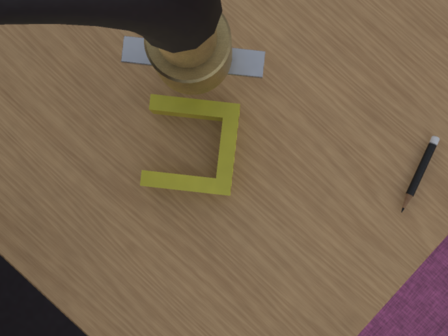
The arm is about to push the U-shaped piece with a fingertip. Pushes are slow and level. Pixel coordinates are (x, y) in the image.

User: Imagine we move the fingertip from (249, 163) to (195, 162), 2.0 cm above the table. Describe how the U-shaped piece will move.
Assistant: It slides, and turns clockwise by about 20° (seen from above).
